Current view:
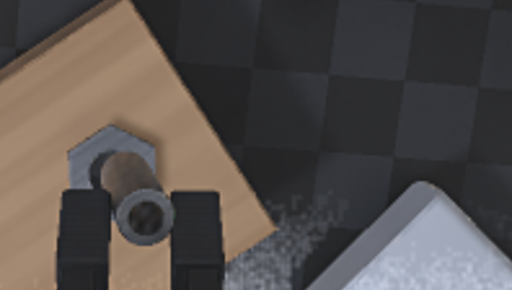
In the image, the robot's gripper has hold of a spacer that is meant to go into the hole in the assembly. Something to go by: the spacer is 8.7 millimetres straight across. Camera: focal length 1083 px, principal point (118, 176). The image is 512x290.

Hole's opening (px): (113, 175)
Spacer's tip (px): (125, 176)
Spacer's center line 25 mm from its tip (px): (145, 215)
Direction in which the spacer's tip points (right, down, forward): [-0.11, -0.23, 0.97]
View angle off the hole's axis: 13 degrees
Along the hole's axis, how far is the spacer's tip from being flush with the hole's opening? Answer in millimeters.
Can't tell exactly when looking along the axis: about 13 to 35 mm. A look from the side would help.
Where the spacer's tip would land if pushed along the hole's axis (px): (113, 149)
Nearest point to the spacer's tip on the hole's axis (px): (125, 205)
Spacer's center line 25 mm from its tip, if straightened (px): (142, 211)
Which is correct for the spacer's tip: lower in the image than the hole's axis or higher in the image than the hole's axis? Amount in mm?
Higher, 5.1 mm
